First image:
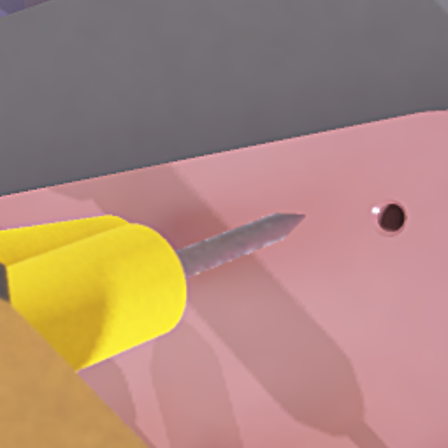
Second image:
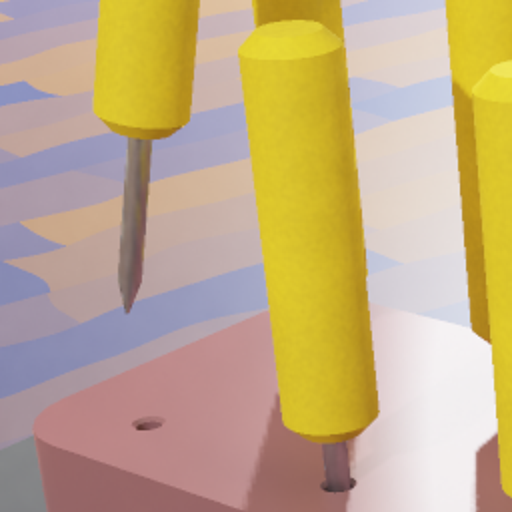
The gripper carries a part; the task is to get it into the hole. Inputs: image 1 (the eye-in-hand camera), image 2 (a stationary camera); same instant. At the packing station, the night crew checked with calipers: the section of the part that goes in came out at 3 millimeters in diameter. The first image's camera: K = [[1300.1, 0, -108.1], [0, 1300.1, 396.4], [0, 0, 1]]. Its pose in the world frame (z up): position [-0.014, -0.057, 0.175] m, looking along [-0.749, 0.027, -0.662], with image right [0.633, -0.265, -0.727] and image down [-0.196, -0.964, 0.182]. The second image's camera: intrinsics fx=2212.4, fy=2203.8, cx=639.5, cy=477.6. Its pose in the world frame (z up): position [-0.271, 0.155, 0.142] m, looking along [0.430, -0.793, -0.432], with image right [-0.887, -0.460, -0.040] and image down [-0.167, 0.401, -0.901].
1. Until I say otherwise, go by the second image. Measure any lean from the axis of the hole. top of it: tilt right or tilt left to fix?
left
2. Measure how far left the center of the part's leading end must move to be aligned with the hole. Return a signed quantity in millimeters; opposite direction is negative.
-0.6
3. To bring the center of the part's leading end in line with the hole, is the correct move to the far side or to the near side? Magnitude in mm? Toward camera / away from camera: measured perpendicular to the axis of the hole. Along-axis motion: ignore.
2.4 mm to the far side
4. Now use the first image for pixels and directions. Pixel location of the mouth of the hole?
[388, 218]
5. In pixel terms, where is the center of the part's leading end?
[303, 216]
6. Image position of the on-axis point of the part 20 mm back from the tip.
[183, 263]
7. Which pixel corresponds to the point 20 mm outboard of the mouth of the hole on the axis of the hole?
[301, 234]
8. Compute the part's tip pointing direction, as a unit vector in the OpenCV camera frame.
[0.79, -0.32, 0.53]
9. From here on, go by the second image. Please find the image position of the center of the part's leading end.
[127, 313]
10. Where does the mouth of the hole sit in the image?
[148, 423]
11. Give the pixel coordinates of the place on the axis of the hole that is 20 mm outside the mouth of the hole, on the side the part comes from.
[127, 280]
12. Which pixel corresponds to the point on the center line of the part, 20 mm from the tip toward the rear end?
[138, 163]
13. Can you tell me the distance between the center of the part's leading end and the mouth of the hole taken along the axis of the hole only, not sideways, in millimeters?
16.5
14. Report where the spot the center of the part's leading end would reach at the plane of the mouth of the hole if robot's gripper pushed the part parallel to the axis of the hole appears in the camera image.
[145, 431]
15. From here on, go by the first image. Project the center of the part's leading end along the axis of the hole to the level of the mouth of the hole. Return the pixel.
[374, 203]
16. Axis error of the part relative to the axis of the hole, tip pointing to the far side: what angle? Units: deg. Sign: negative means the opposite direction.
-9
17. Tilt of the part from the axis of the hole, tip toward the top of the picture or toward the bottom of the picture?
up
